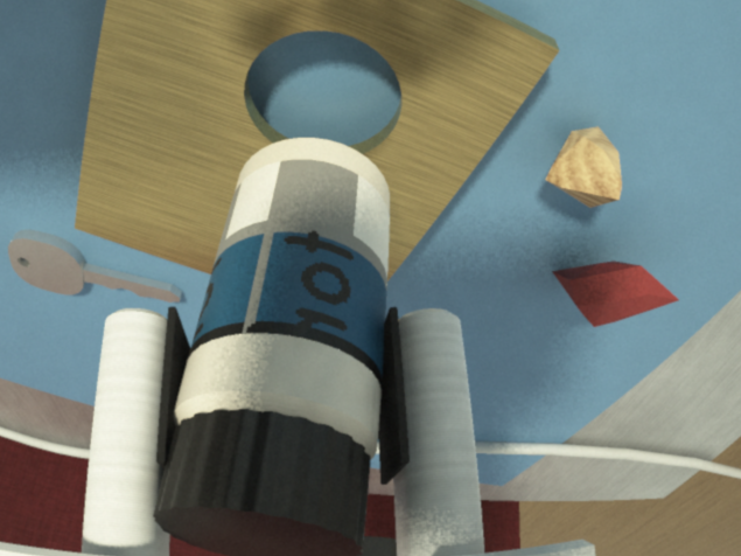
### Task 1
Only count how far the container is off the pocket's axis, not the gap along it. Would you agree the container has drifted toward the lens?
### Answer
No

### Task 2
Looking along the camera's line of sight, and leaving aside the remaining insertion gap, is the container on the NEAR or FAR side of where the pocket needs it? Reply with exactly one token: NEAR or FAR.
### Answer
FAR
